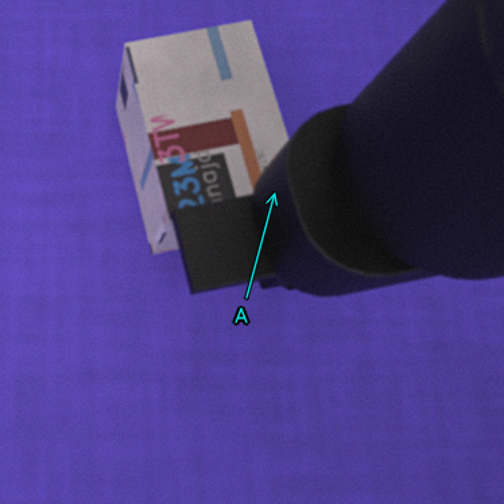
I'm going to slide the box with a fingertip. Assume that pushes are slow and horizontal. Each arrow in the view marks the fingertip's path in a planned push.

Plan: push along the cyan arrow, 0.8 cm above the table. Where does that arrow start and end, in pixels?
From (246, 298) to (274, 193)

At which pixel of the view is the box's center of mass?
(198, 144)

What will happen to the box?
It slides, and turns counterclockwise by about 20° (seen from above).
